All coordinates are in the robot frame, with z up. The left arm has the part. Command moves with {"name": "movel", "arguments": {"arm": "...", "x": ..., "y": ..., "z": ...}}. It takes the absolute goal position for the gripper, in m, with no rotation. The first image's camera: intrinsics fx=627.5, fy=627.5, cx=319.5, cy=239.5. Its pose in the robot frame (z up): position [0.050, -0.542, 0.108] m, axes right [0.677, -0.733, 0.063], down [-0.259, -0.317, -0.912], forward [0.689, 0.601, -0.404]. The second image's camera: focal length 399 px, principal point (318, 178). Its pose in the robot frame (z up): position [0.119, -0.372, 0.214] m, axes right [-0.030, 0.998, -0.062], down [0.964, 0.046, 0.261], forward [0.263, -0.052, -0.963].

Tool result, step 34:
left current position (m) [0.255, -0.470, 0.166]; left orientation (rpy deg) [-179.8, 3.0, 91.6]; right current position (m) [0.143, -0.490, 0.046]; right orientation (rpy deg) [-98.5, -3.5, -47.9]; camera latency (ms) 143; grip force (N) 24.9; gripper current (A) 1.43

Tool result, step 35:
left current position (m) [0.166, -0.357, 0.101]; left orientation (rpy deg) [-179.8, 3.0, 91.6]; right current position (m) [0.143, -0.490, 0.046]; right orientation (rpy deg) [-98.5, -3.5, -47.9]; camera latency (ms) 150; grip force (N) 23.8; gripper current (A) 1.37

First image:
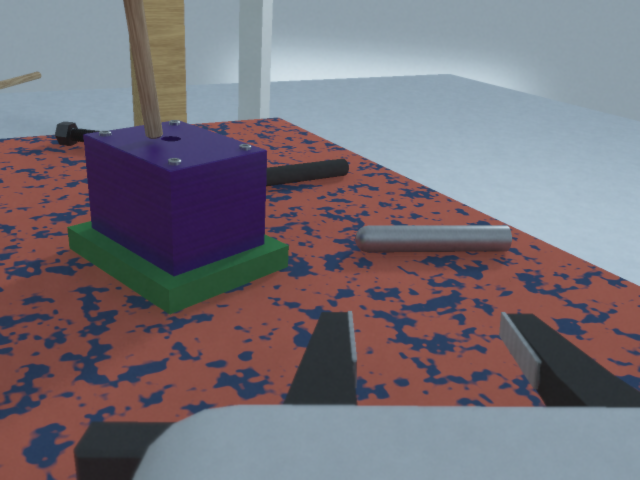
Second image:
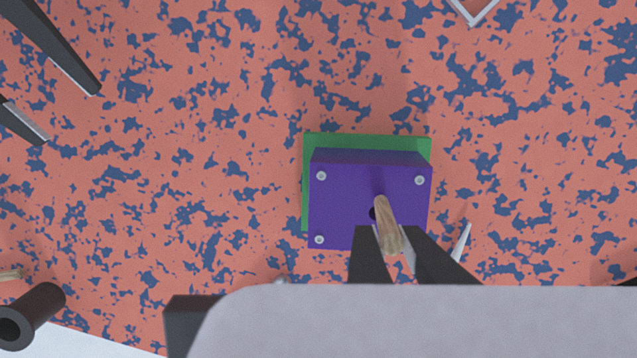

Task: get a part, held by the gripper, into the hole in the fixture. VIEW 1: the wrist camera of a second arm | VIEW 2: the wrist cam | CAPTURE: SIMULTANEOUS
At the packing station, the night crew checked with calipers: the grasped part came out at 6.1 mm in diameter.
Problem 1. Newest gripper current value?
1.37 A
